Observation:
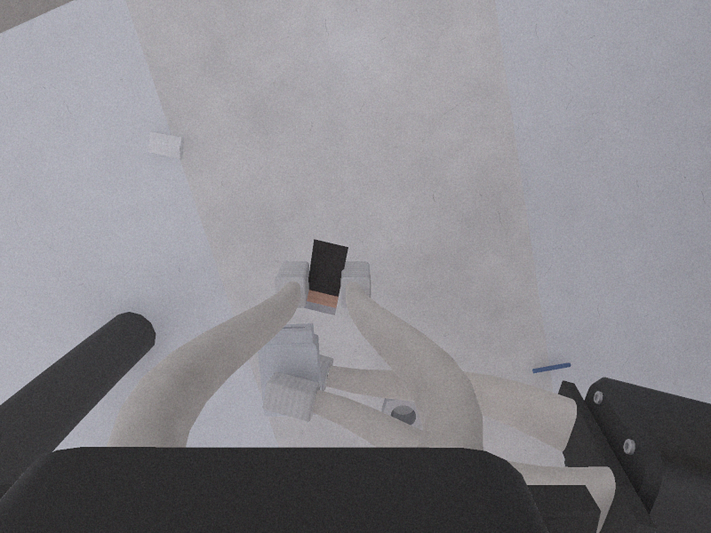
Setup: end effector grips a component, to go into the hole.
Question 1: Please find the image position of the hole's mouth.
(287, 327)
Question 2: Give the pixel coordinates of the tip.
(319, 311)
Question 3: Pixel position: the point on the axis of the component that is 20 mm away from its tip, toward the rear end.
(326, 272)
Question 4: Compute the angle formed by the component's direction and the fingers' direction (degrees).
69.8
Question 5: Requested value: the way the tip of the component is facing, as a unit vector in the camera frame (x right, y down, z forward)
[-0.17, 0.76, 0.63]
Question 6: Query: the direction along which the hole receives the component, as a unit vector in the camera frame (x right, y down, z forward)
[0.04, 0.96, 0.26]
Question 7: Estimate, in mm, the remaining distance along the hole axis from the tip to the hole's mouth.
5 mm
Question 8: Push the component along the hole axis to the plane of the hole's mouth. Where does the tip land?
(320, 321)
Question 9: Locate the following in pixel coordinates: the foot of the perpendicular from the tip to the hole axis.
(286, 316)
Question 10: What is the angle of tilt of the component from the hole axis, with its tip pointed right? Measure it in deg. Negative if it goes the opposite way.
-8.7
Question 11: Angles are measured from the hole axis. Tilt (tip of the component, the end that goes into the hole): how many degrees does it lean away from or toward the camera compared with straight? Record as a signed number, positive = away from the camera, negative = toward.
25.4°
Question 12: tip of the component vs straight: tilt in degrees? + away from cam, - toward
+25.4°
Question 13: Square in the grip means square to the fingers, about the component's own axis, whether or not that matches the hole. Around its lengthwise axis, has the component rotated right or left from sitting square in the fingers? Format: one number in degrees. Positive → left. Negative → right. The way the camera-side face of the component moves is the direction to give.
9.6
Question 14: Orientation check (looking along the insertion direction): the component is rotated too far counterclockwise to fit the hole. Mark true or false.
False
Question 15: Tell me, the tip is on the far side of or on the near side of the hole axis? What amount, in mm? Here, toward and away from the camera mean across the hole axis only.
3 mm to the far side
